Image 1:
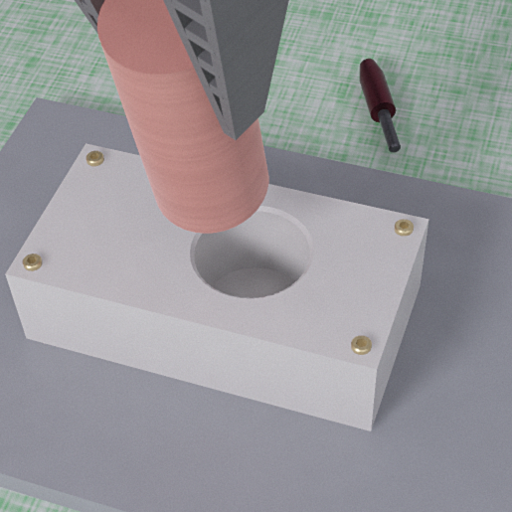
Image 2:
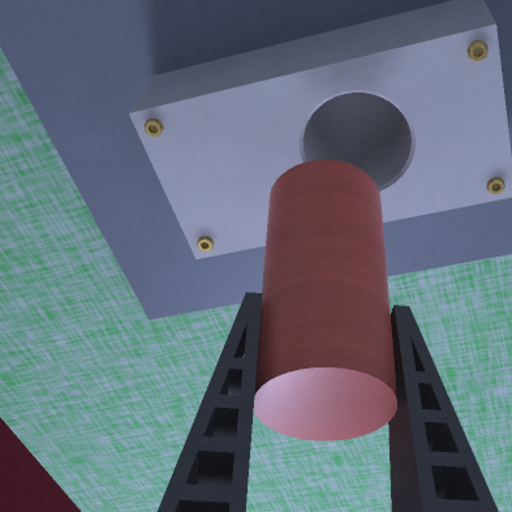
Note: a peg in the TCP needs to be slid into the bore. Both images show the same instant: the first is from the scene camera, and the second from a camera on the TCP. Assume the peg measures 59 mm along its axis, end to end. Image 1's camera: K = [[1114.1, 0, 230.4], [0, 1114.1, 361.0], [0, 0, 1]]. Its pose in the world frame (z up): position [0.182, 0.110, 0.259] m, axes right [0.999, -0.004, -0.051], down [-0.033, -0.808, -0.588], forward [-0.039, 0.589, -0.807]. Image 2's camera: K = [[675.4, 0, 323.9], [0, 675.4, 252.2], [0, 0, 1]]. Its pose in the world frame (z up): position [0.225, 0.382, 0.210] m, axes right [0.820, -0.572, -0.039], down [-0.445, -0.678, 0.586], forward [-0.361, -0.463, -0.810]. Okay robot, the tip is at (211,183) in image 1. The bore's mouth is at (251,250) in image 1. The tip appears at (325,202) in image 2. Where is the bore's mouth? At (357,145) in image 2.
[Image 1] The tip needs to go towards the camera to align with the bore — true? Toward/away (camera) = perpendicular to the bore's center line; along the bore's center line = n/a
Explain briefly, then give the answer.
Image 1: tip at (211,183), bore at (251,250)
Image 2: tip at (325,202), bore at (357,145)
Let g be the gap along the axis, d the offset away from image 1's camera, and s the offset to the right in image 1
s ≈ -9.1 mm
In image 1 it looks 17.1 mm out along the axis: 0.67 g + 0.75 d + 0.02 s = 17.1
In image 2 it looks 14.6 mm out along the axis: 0.45 g - 0.72 d - 0.52 s = 14.6
Solving: g = 24.2 mm, d = 1.4 mm
=> Yes
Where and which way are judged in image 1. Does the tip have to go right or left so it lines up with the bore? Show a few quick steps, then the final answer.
Tip at (211,183), bore at (251,250)
Gap along the axis ≈ 24.2 mm
Pushed straight in, it lands at (217,248)
Its miss has a component of 34.3 px left
Scale that way ≈ 3.75 px/mm
Offset = 34.3 / 3.75 = 9.1 mm
=> Right
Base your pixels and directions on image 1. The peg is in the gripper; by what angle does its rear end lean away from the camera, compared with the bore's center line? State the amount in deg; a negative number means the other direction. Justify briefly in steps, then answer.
If it were straight, the peg would be seen about 45° from end-on
It's seen about 35° from end-on
Its rear end leans 45 - 35 = 10° towards the camera, so its tip points away from the camera
=> -10
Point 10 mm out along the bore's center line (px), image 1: (250,224)
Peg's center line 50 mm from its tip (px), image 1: (175,48)
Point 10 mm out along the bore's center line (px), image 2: (357,162)
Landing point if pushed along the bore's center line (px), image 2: (328,158)
